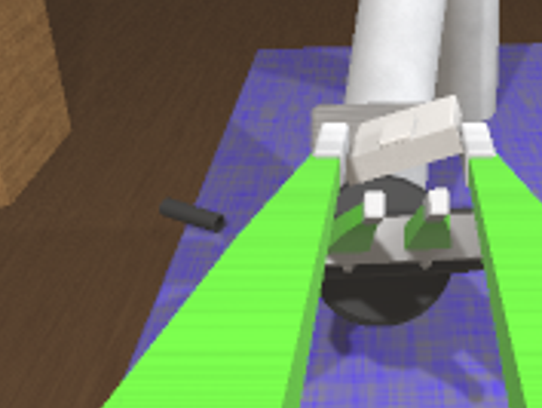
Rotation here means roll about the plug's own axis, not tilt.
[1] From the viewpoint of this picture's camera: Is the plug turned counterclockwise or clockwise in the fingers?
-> counterclockwise
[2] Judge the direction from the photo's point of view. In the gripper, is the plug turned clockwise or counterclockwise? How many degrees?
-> counterclockwise, 20 deg
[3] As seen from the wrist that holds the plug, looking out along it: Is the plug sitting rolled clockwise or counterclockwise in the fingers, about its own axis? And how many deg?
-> counterclockwise, 20 deg
